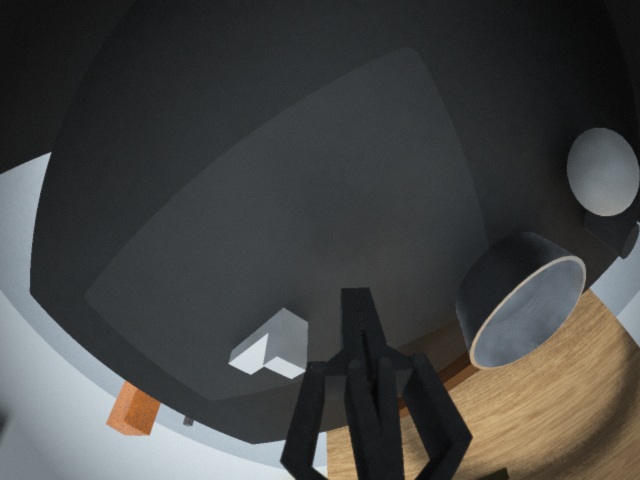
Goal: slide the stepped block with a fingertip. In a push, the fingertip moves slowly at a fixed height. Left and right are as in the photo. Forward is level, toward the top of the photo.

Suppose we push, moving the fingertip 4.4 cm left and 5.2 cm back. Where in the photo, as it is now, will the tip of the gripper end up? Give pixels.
(285, 355)

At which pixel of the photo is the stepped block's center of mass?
(270, 346)

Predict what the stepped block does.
It slides along with almost no turn.
